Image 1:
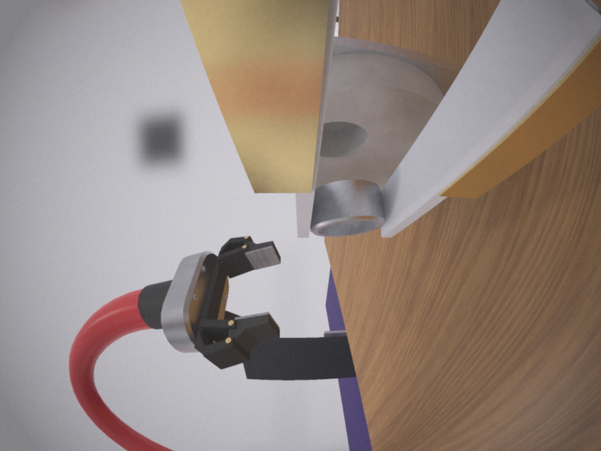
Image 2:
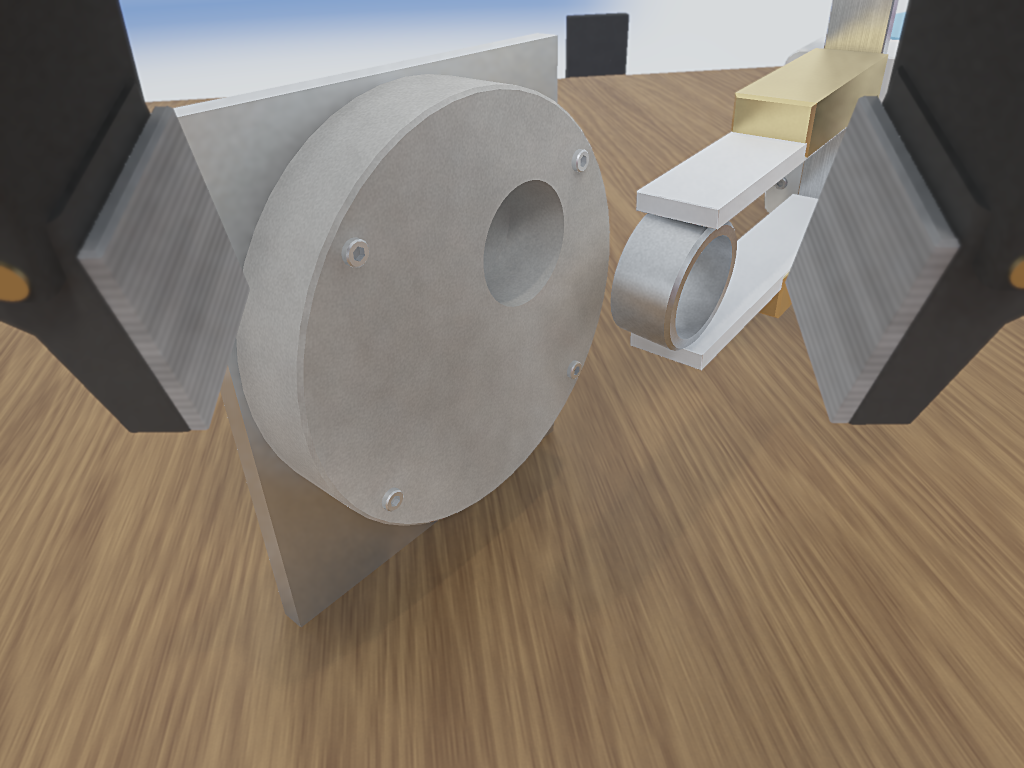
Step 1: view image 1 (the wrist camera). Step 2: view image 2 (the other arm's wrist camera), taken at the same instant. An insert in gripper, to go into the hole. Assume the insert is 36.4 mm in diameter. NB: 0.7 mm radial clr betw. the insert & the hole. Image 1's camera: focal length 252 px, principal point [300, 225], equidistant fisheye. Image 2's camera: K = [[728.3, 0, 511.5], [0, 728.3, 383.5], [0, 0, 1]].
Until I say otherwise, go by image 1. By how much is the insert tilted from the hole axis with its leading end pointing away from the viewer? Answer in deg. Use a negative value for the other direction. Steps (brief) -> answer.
If it were straight, the insert would be seen about 68° from end-on
It's seen about 70° from end-on
Its tail end leans 70 - 68 = 2° away from the viewer, so its leading end points toward the viewer
So: -2
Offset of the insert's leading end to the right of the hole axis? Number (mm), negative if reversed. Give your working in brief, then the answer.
Leading end at [344, 195], hole at [336, 141]
Gap along the axis ≈ 36.8 mm
Pushed straight in, it lands at [339, 133]
Its miss has a component of 3.2 px to the right
Scale that way ≈ 1.76 px/mm
Offset = 3.2 / 1.76 = 1.8 mm
So: 1.8
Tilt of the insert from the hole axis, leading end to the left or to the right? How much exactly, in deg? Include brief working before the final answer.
Leading end at [344, 195]
10 mm back along its center line: [346, 214]
If it were straight, that would be at [345, 214]
The difference has a component of 1.6 px to the right
At about 2.08 px/mm, that's 1.6 / 2.08 = 0.8 mm
Its tail end leans asin(0.8 / 10) = 5° that way, so its leading end points to the left
So: 5° left
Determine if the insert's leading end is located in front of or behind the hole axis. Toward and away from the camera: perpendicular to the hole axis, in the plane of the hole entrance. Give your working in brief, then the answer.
Image 1: leading end at [344, 195], hole at [336, 141]
Image 2: leading end at [648, 267], hole at [526, 245]
Let g be the gap along the axis, d the offset away from image 1's camera, and s the offset to the right in image 1
s ≈ 1.8 mm
In image 1 it looks 26.3 mm out along the axis: 0.83 g + 0.56 d = 26.3
In image 2 it looks 33.9 mm out along the axis: 0.81 g - 0.44 d + 0.39 s = 33.9
Solving: g = 36.8 mm, d = -7.6 mm
So: in front
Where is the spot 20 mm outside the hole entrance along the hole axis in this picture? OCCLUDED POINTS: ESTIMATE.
[339, 171]
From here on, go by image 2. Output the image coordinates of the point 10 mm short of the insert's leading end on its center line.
[680, 279]
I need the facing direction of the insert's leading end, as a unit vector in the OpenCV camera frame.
[-0.76, -0.40, 0.50]
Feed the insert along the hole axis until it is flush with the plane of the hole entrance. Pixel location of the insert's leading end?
[542, 236]
